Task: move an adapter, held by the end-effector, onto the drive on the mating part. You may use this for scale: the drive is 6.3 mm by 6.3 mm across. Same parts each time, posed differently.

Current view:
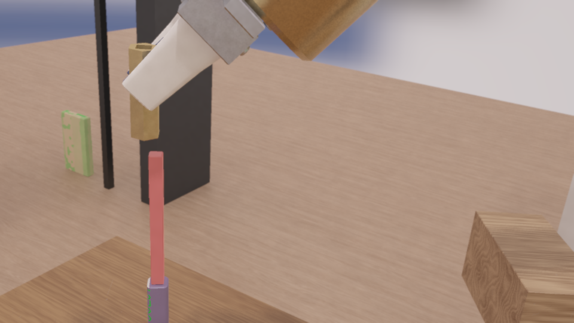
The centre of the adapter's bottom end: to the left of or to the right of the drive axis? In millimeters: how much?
left, 4.6 mm
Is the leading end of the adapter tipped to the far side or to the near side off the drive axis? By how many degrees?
far side, 2.9°
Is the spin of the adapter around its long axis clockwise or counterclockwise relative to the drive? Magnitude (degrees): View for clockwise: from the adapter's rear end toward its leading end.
0.0°
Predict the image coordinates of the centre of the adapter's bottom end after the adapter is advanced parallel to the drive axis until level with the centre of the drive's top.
(145, 153)

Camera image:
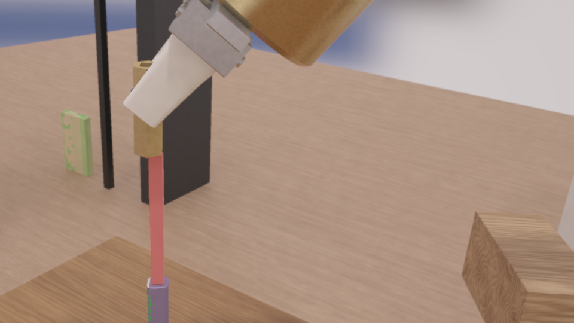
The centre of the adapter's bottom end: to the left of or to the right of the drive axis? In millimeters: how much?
left, 3.4 mm
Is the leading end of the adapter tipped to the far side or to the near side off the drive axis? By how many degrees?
far side, 1.7°
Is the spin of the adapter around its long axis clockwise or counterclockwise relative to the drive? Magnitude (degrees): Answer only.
0.0°
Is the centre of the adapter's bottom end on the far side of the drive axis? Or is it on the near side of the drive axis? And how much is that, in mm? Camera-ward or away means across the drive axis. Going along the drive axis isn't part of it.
near side, 2.7 mm
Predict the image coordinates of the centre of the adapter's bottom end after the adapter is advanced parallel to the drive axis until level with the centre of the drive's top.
(148, 155)

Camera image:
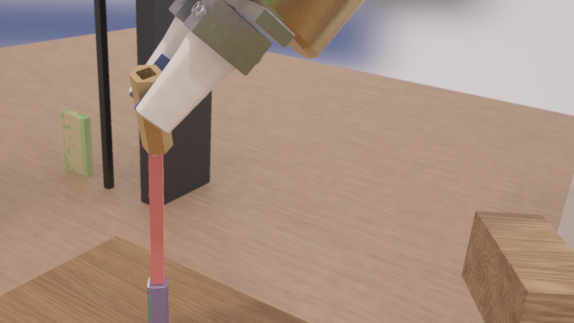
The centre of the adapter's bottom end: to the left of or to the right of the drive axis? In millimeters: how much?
right, 1.0 mm
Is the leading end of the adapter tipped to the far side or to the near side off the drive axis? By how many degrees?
far side, 21.0°
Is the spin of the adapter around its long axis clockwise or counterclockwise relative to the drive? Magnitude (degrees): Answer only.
counterclockwise, 30.2°
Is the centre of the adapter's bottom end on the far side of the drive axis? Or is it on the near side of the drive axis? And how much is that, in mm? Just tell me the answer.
near side, 0.7 mm
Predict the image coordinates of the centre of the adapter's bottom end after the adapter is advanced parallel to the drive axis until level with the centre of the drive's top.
(158, 154)

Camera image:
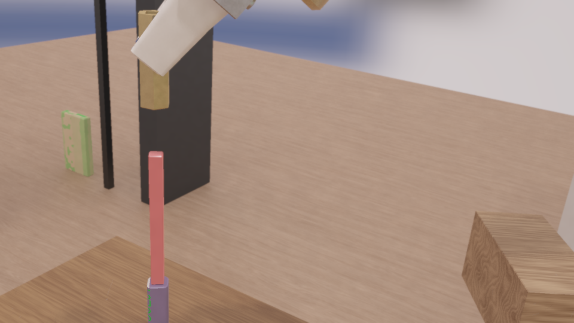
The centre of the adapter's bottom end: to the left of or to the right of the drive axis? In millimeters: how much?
0.0 mm
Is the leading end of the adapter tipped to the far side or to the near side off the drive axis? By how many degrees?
0.0°
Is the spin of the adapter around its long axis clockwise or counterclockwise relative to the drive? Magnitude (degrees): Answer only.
0.0°
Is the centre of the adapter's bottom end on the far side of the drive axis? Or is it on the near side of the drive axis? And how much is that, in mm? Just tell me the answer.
0.0 mm
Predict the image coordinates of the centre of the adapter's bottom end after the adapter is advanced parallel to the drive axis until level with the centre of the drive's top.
(155, 153)

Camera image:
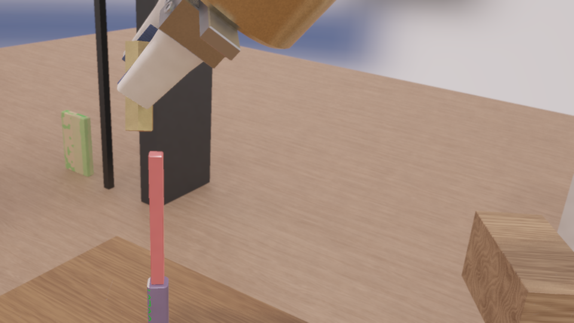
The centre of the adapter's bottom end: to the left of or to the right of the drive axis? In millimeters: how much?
left, 7.4 mm
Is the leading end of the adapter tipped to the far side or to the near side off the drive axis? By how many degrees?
near side, 18.5°
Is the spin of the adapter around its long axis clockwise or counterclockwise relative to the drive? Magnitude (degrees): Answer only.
counterclockwise, 1.5°
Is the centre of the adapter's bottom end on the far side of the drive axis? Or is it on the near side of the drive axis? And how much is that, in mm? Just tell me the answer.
far side, 8.6 mm
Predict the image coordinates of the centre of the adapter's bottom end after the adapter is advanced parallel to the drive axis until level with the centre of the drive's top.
(139, 147)

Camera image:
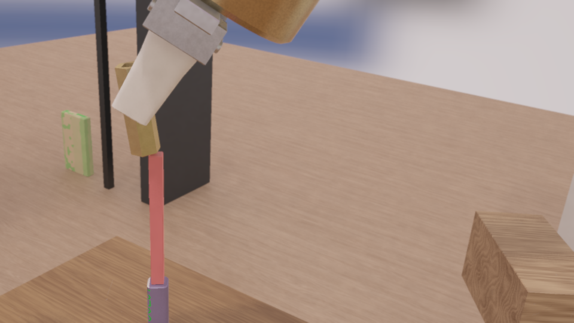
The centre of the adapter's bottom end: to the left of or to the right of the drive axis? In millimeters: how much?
left, 4.5 mm
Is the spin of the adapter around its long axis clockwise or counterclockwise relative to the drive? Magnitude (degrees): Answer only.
clockwise, 8.4°
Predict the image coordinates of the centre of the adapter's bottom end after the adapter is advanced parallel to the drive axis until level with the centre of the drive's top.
(146, 153)

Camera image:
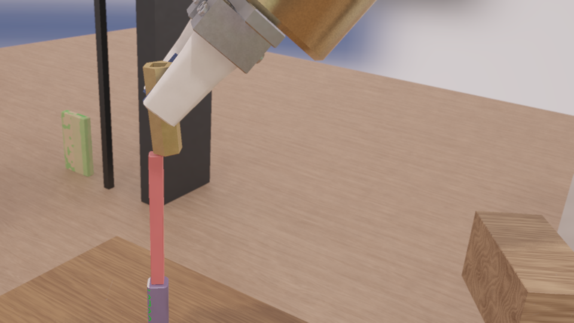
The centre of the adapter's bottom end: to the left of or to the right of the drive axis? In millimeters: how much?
right, 5.5 mm
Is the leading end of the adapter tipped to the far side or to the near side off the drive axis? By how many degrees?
far side, 0.6°
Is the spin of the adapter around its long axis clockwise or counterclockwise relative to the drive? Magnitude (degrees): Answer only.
clockwise, 8.8°
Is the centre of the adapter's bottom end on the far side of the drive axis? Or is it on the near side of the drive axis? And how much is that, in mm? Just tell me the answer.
far side, 0.1 mm
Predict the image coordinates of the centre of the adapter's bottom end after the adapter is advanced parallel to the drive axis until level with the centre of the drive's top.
(167, 153)

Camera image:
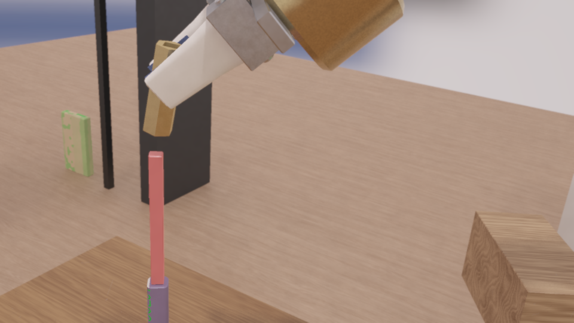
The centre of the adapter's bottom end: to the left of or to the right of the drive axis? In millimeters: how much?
right, 0.9 mm
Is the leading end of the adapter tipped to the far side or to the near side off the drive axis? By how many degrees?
far side, 4.2°
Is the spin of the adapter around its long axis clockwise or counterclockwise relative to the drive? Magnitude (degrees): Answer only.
clockwise, 6.6°
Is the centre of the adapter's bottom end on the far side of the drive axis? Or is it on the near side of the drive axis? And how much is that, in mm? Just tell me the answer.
far side, 2.0 mm
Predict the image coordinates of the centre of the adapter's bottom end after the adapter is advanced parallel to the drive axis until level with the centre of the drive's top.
(157, 151)
